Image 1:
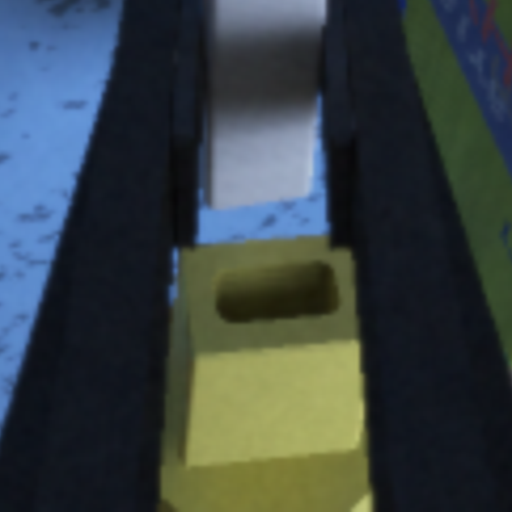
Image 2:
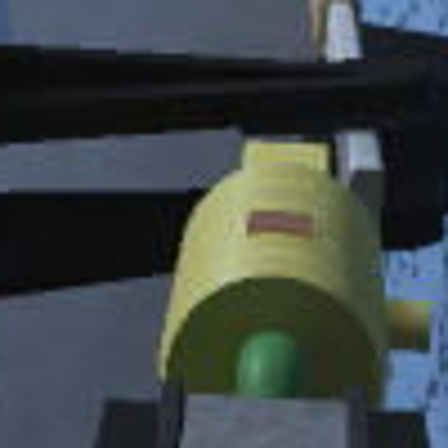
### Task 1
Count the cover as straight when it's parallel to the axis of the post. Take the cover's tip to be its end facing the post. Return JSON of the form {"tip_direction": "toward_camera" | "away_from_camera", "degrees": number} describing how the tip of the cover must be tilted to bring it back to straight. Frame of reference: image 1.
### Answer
{"tip_direction": "toward_camera", "degrees": 2.9}

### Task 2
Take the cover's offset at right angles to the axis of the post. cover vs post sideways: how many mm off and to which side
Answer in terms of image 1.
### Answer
2 mm, right

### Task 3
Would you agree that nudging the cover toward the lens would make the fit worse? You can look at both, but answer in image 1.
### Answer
Yes

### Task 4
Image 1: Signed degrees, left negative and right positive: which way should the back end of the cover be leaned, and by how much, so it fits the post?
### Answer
+2.8°

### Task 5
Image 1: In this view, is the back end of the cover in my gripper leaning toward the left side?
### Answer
Yes

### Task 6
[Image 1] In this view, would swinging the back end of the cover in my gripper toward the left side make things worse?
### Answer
Yes
